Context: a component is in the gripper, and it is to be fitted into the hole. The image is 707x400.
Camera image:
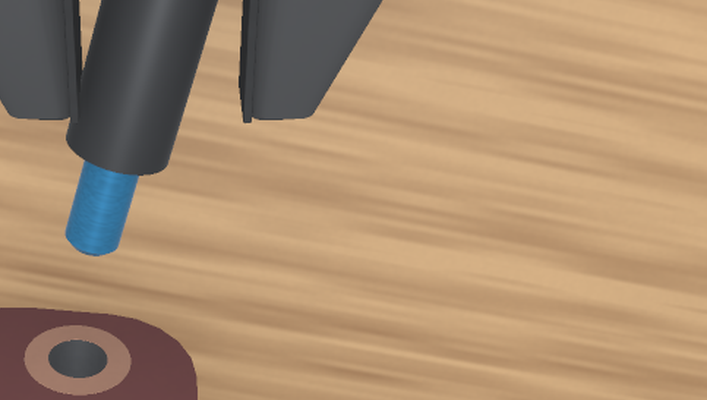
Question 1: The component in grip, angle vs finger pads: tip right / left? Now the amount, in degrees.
15 deg left
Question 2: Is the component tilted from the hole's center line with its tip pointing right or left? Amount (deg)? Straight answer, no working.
10 deg left
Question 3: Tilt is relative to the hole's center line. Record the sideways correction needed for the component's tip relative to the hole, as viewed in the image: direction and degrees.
Right, 10°
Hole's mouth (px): (77,358)
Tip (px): (90,244)
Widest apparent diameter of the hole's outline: 59 px
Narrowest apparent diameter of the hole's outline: 38 px
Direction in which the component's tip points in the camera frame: [-0.26, 0.90, 0.35]
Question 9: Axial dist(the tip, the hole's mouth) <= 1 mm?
No
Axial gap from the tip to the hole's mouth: 1.4 cm
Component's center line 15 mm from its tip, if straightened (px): (101,107)
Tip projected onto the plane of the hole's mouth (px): (80,358)
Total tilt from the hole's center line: 10 deg
